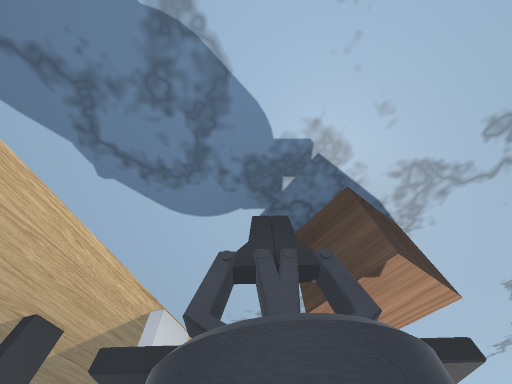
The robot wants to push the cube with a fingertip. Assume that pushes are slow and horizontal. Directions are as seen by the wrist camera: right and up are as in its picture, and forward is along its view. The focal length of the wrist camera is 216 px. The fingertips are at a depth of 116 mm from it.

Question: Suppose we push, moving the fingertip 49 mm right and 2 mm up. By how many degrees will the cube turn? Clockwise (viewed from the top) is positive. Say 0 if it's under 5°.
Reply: 43

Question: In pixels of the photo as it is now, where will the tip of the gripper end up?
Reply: (360, 219)

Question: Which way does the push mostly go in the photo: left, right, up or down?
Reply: right

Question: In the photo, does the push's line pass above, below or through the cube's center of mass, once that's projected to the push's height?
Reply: Above it

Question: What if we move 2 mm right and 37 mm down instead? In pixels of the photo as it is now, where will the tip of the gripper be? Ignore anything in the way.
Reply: (273, 291)
